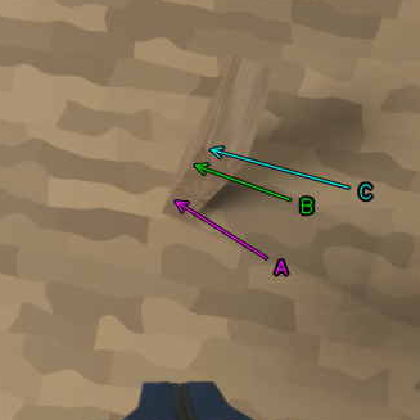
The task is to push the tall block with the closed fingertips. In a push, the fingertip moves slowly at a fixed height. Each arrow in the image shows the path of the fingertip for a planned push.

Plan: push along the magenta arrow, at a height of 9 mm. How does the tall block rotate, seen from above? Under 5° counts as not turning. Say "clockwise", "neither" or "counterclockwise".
clockwise
